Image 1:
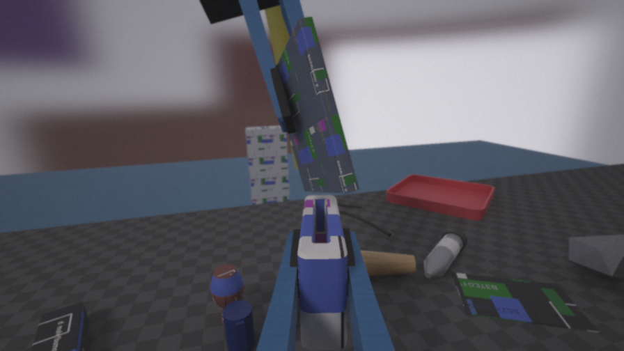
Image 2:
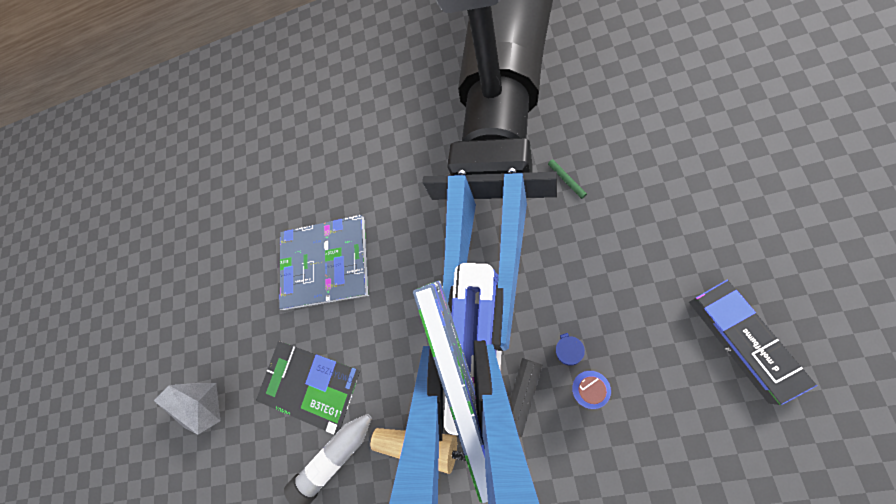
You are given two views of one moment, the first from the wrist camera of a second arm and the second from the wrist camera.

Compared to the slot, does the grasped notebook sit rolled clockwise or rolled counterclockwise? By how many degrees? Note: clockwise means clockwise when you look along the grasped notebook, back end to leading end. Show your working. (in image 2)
Across its leading end, its midline runs from (448, 350) to (461, 346)
Matched to the slot, that would run from (448, 348) to (461, 348)
So it's rolled about 21° counterclockwise
=> 21° counterclockwise
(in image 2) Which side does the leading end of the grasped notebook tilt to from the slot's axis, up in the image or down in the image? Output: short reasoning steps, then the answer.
Leading end at (455, 348)
50 mm back along its center line: (455, 370)
If it were straight, that would be at (426, 347)
The difference has a component of 22.3 px down in the image
At about 2.45 px/mm, that's 22.3 / 2.45 = 9.1 mm
Its back end leans asin(9.1 / 50) = 10° that way, so its leading end points up in the image
=> up
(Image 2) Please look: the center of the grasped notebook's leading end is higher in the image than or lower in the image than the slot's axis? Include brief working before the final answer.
Leading end at (455, 348), slot at (469, 351)
Gap along the axis ≈ 16.6 mm
Pushed straight in, it lands at (462, 348)
Its miss has a component of 2.8 px up in the image
Scale that way ≈ 1.79 px/mm
Offset = 2.8 / 1.79 = 1.6 mm
=> higher
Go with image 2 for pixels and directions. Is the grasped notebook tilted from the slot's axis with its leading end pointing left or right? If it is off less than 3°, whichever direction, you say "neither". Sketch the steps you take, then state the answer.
Leading end at (455, 348)
50 mm back along its center line: (455, 370)
If it were straight, that would be at (426, 347)
The difference has a component of 27.7 px right
At about 2.3 px/mm, that's 27.7 / 2.3 = 12.0 mm
Its back end leans asin(12.0 / 50) = 14° that way, so its leading end points left
=> left
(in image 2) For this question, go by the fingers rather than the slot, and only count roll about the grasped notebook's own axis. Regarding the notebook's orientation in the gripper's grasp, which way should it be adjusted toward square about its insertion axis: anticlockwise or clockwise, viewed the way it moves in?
Clockwise
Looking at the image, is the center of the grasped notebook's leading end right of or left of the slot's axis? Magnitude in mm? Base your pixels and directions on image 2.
4.0 mm left
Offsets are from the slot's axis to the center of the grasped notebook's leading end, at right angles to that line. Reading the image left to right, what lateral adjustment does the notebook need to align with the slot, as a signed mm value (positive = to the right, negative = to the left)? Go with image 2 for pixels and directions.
+4.0 mm
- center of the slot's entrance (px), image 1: (320, 215)
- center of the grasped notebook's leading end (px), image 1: (326, 190)
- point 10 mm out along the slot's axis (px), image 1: (320, 200)
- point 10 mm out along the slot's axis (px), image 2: (465, 351)
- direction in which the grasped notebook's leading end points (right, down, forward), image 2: [0.01, 0.02, 1.00]
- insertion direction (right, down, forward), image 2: [0.26, 0.20, 0.95]
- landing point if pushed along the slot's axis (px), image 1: (327, 216)
